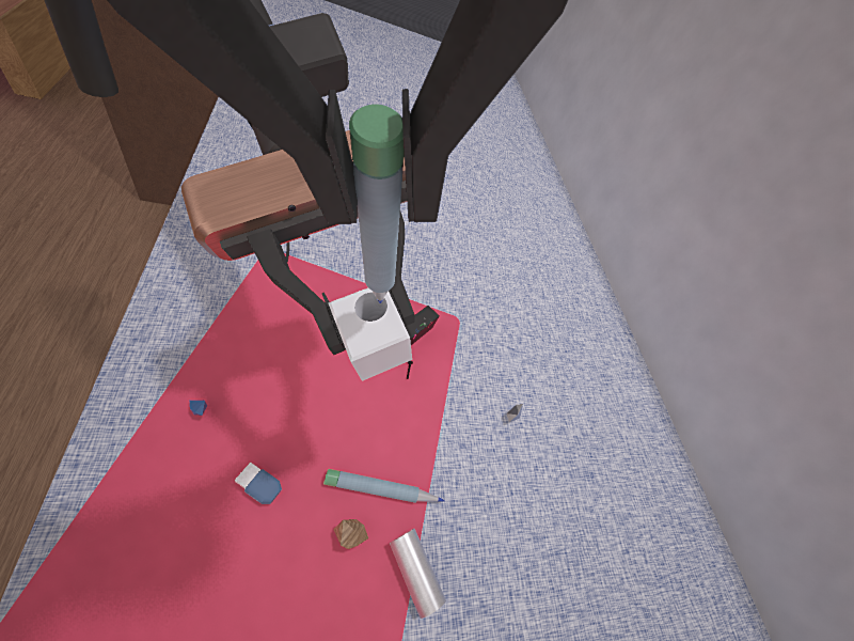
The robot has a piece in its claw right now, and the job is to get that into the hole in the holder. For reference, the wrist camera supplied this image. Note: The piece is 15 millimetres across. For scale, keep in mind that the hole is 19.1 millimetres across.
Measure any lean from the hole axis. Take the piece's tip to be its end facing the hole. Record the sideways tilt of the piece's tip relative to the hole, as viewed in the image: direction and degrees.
Left, 4.7°

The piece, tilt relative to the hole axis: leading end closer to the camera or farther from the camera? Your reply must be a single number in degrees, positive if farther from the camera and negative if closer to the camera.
7.3
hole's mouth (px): [371, 306]
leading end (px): [380, 302]
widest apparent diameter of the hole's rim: 33 px
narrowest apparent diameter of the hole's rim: 29 px
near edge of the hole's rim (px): [374, 320]
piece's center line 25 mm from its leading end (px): [380, 284]
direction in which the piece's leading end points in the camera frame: [-0.13, 0.32, 0.94]
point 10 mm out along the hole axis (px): [368, 298]
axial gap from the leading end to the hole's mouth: 2.6 mm
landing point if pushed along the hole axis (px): [380, 304]
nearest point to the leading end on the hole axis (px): [370, 304]
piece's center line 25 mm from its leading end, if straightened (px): [374, 279]
